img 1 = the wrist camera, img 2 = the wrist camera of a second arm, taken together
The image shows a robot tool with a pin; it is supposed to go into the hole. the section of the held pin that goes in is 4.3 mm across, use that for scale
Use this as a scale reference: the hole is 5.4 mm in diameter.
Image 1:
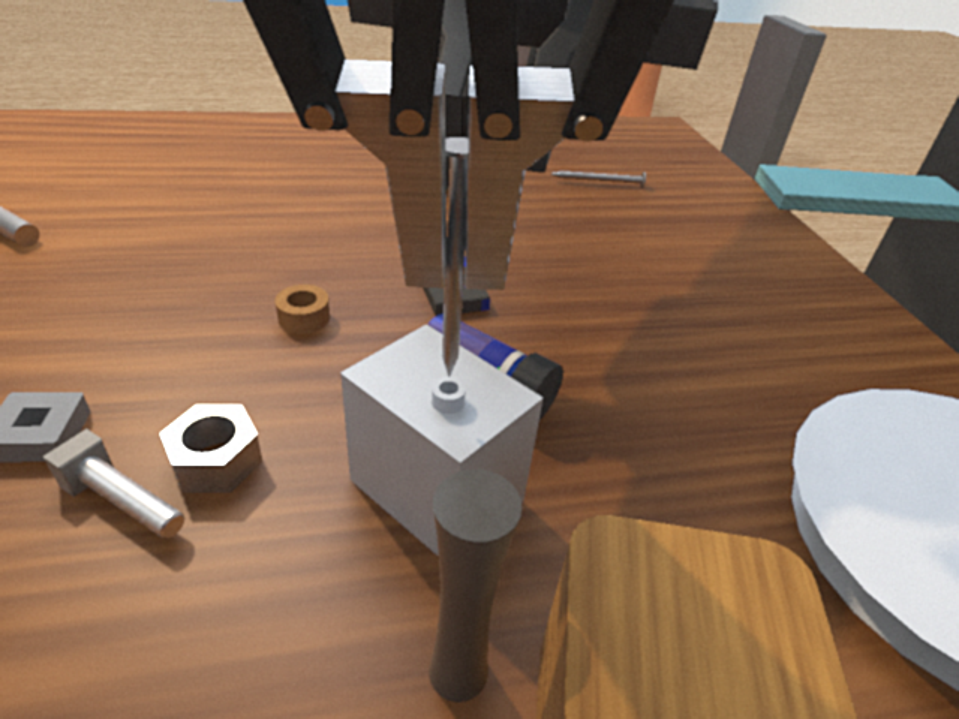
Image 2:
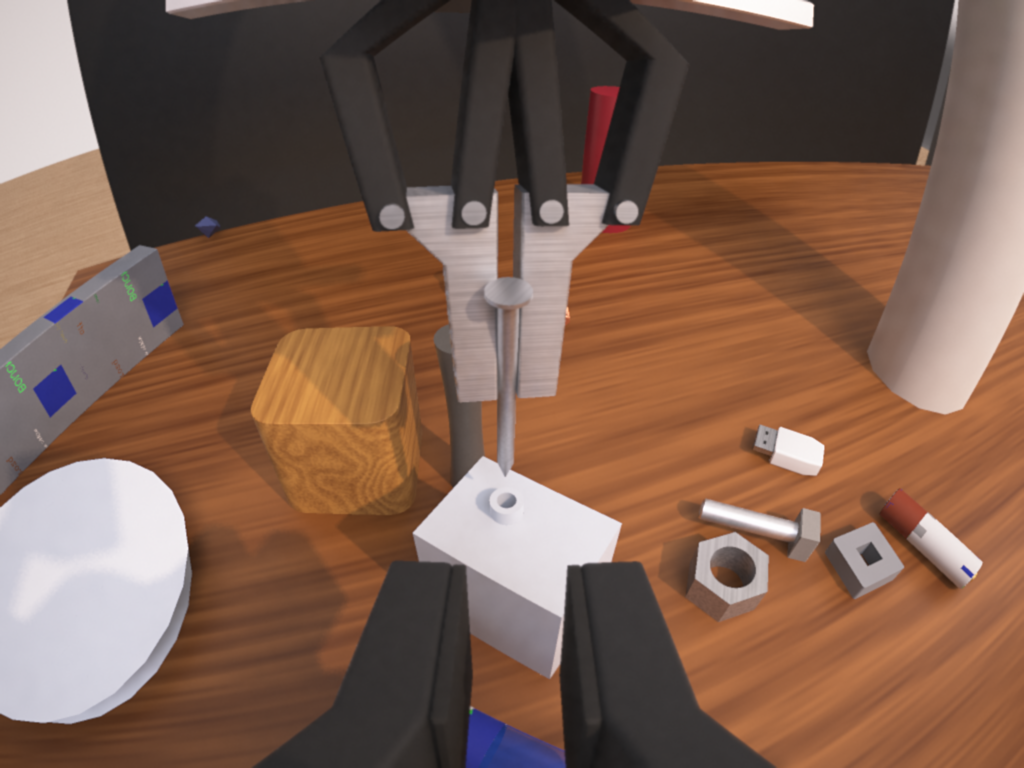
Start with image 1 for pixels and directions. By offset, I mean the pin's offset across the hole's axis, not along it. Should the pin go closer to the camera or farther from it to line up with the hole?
Farther
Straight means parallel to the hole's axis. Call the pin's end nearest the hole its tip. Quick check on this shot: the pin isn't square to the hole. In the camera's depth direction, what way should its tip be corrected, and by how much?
Away from the camera, 3°
